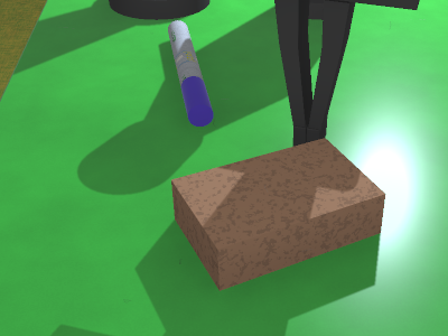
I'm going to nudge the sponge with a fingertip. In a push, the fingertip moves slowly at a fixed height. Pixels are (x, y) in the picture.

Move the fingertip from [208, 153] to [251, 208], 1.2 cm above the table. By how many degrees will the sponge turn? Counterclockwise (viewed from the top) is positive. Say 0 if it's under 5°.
27
